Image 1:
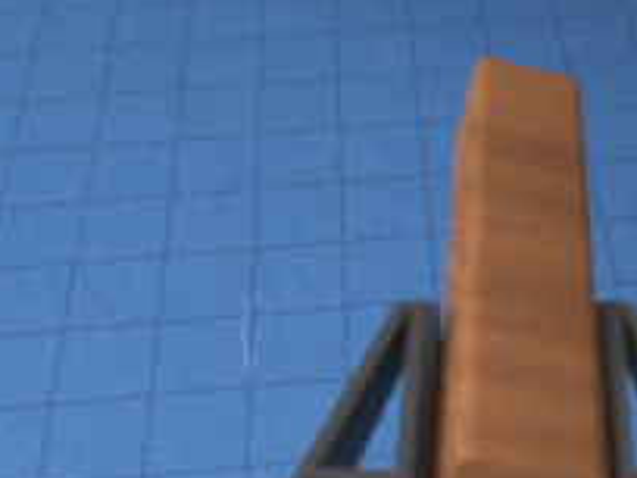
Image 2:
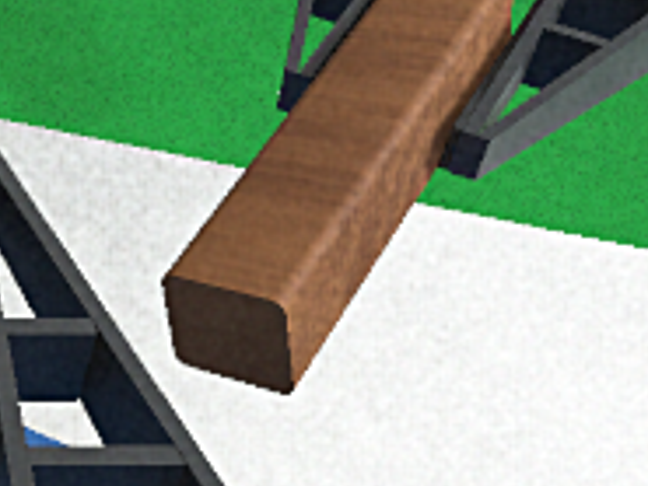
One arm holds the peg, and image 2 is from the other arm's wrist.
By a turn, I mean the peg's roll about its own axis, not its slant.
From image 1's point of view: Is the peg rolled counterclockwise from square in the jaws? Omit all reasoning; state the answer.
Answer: no

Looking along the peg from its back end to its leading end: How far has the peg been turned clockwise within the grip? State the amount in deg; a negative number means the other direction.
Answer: 15

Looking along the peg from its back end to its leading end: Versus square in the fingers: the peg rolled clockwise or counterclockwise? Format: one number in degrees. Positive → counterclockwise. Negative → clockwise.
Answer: -15
